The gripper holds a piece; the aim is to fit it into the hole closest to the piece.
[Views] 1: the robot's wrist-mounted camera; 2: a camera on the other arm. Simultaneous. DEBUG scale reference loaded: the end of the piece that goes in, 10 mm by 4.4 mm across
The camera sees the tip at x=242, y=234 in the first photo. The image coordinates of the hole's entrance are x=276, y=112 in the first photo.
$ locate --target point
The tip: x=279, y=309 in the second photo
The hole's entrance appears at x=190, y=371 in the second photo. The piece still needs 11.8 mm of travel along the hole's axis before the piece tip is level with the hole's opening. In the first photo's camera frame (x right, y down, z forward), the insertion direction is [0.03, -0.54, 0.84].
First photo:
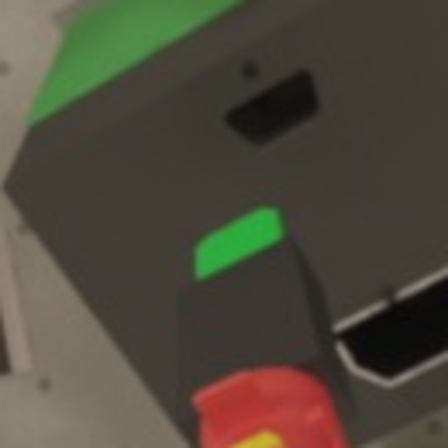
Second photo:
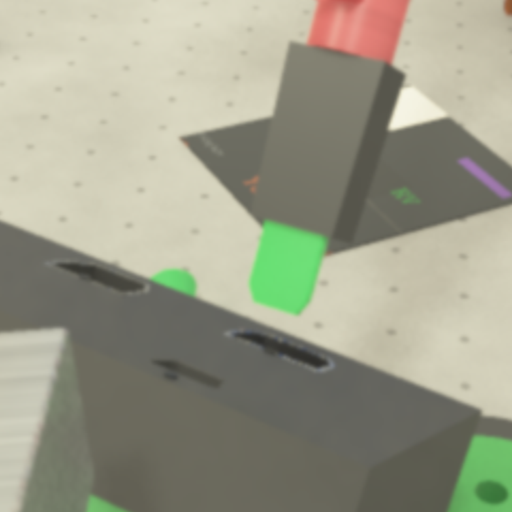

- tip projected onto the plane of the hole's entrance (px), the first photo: x=248, y=192
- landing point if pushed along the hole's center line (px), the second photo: x=257, y=385

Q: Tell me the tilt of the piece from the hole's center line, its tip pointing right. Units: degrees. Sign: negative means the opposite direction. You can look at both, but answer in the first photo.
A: -7
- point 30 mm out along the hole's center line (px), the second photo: x=245, y=169
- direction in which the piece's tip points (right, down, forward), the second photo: [-0.27, 0.95, 0.15]

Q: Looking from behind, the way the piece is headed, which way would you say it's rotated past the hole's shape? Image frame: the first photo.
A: Clockwise.

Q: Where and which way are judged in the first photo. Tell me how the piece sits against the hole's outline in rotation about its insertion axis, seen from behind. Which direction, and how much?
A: Clockwise, 4 degrees
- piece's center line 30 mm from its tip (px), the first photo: x=262, y=383

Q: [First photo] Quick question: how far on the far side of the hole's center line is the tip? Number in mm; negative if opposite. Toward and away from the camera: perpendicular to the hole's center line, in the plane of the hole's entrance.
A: +10

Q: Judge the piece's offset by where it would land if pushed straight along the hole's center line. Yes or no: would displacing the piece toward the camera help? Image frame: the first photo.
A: Yes
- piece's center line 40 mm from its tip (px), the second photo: x=355, y=32

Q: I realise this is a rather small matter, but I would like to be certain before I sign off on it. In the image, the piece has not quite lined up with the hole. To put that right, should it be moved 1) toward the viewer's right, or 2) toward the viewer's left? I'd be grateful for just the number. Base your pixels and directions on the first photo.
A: 1

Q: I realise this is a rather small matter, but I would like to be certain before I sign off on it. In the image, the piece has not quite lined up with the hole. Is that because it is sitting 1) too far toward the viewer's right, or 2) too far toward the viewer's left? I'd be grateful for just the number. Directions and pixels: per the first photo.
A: 2
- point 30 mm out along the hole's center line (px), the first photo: x=264, y=220

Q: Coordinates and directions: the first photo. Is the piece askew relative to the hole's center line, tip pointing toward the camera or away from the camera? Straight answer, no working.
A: toward
